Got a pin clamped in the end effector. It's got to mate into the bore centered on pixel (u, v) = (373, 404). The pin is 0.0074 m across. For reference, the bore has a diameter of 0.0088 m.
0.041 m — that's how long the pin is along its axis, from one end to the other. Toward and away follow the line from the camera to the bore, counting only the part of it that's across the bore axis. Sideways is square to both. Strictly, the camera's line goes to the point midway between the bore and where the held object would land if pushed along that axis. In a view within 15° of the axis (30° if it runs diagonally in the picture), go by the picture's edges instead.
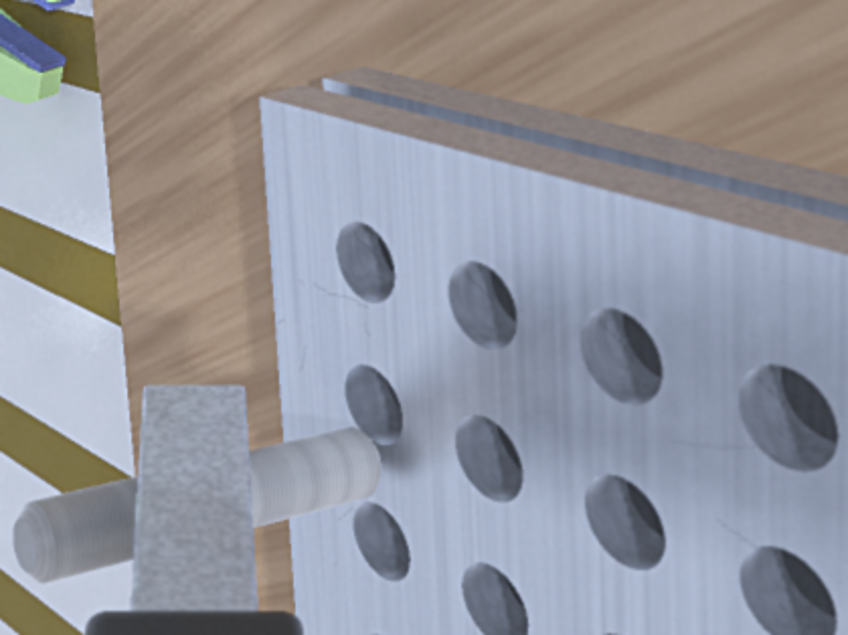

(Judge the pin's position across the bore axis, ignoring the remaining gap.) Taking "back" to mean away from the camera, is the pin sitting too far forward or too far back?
too far back

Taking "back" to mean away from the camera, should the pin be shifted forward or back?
forward

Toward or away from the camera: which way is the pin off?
Away from the camera

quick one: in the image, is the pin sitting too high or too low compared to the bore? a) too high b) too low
b

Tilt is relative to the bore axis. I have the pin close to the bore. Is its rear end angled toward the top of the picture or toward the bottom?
Top
